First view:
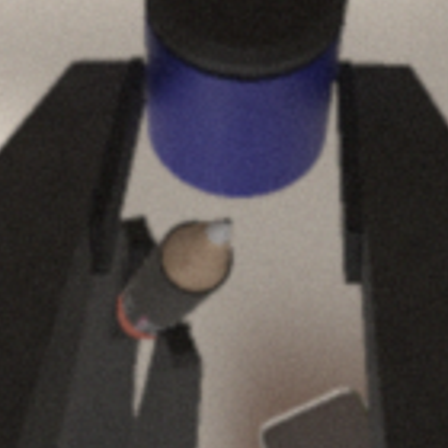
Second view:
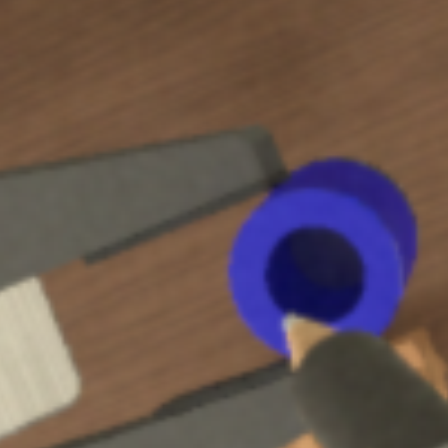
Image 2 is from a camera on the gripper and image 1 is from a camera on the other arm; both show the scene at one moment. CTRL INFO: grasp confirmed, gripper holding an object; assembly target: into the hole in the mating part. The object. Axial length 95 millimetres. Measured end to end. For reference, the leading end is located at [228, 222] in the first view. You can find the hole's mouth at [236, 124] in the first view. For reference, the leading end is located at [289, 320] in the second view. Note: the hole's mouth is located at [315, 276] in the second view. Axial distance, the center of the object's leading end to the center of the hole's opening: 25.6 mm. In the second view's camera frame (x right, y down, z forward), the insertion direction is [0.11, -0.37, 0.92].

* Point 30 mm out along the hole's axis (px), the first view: [228, 236]
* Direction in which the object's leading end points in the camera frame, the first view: [0.12, -0.30, -0.95]
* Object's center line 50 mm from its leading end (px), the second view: [396, 438]
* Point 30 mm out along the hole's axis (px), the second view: [284, 326]
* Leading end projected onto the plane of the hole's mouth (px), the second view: [315, 277]
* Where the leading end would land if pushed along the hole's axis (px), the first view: [235, 124]
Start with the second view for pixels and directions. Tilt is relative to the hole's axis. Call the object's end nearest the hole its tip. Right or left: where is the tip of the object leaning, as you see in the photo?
left
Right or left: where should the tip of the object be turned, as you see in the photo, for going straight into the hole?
right
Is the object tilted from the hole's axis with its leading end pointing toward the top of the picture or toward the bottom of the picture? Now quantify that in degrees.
Up, 1°
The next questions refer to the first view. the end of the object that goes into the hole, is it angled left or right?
right
